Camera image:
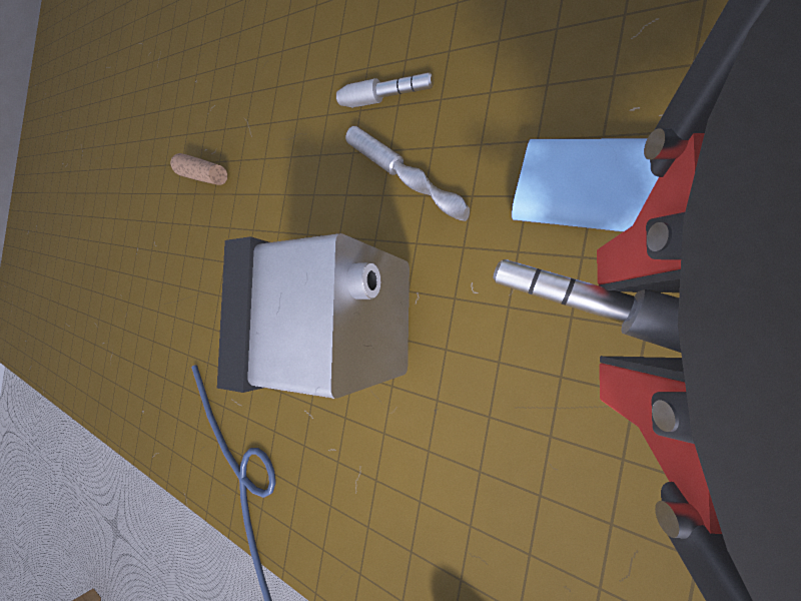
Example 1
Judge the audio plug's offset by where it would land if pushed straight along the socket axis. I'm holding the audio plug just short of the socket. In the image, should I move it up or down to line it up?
down

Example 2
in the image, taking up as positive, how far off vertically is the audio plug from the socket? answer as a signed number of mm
+1.2 mm

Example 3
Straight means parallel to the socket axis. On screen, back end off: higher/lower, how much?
Lower, 20°

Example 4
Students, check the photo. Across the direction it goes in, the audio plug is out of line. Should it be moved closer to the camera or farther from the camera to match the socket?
Farther

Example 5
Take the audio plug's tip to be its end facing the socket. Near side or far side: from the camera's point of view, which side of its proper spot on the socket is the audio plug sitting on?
Near side

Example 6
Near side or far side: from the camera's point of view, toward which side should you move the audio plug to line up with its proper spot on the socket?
Far side
